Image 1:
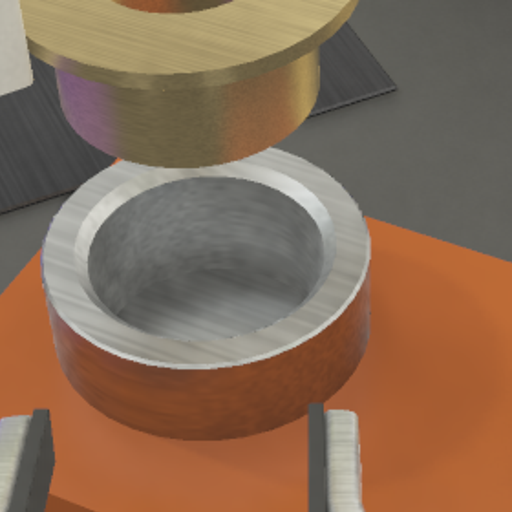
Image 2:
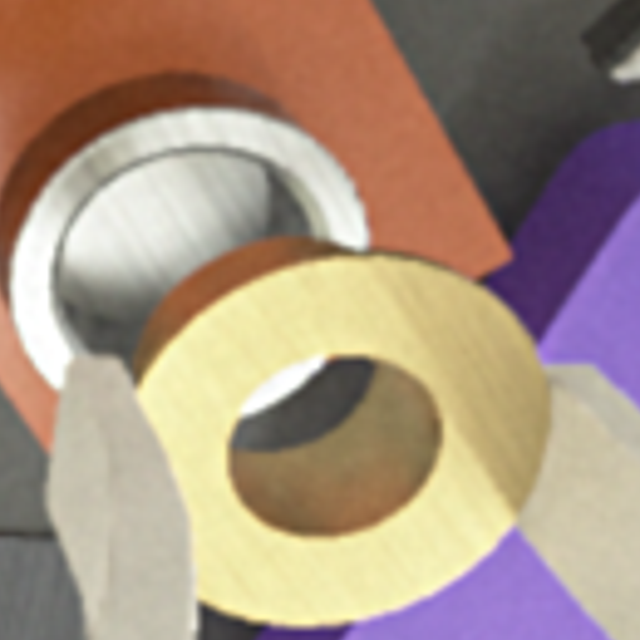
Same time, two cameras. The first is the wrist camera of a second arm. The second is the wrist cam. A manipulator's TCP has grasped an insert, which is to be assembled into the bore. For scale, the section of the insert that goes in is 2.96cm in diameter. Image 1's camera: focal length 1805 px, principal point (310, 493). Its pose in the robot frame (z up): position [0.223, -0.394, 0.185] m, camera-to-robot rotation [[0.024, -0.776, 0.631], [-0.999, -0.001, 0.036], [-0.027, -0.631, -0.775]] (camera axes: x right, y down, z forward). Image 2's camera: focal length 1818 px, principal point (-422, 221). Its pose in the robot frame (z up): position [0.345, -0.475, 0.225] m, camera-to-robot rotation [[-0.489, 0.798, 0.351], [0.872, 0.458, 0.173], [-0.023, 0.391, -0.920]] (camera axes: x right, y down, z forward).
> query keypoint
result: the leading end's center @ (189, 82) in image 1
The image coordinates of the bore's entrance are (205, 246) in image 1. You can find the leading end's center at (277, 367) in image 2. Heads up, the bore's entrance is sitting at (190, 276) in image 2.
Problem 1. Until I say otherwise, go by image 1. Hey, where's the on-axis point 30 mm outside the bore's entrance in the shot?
(185, 50)

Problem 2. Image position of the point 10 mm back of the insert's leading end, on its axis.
(182, 8)

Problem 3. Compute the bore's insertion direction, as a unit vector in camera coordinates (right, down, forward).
[0.03, 0.63, 0.78]

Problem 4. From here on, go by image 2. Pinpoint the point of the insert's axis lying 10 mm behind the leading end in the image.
(310, 415)

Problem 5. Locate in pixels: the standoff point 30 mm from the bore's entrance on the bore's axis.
(274, 399)

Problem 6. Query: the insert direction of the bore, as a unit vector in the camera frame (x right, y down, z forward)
[0.02, -0.39, 0.92]

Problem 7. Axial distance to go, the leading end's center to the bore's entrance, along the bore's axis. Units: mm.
27.3 mm

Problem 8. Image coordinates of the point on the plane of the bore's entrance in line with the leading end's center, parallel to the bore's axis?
(199, 259)

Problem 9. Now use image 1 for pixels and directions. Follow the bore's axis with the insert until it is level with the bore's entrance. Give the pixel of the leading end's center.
(206, 259)

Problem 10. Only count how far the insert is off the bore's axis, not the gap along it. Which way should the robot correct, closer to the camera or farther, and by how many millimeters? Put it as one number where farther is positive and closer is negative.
+2.4 mm

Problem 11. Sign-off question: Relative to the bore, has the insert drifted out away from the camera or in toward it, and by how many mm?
In toward the camera, 2.4 mm

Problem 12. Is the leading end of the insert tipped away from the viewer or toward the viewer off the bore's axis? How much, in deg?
0°

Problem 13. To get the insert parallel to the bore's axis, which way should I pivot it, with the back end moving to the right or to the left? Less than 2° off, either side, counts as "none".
none
